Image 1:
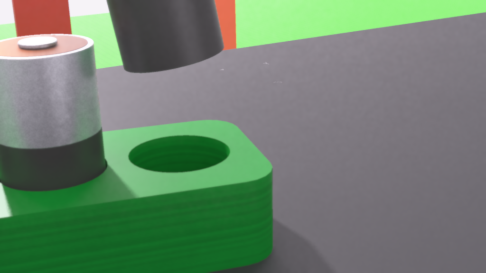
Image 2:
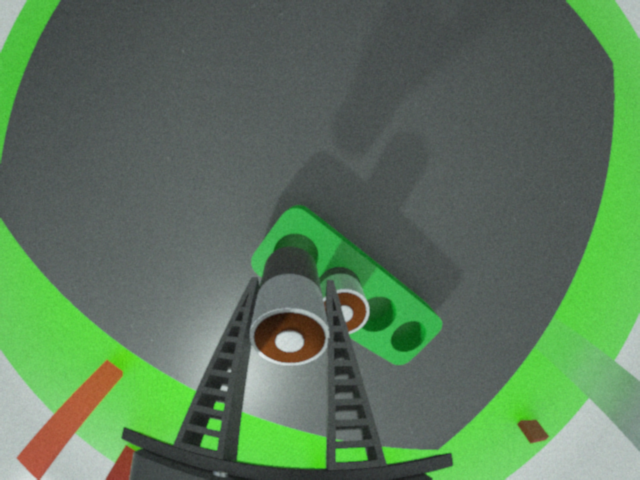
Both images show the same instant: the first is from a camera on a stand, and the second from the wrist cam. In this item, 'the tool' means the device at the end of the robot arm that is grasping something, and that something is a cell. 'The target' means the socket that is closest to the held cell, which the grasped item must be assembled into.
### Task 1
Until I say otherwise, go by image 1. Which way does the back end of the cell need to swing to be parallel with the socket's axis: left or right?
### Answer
right
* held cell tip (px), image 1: [174, 57]
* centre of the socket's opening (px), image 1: [179, 152]
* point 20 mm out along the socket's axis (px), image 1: [176, 96]
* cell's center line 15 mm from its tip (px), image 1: [163, 12]
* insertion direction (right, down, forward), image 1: [0.02, 0.94, 0.35]
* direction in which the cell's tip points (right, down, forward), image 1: [0.19, 0.92, 0.33]
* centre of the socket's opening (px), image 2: [295, 256]
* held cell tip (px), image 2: [290, 271]
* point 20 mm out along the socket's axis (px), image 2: [292, 264]
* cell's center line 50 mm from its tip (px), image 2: [289, 323]
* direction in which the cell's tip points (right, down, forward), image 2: [-0.09, -0.36, 0.93]
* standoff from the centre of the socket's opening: 32.8 mm
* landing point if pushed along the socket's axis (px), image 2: [295, 256]
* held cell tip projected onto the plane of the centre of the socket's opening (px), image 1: [179, 152]
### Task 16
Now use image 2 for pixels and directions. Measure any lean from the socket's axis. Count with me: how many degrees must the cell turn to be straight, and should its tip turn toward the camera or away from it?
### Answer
6 degrees, away from the camera.
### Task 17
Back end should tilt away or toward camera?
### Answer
toward
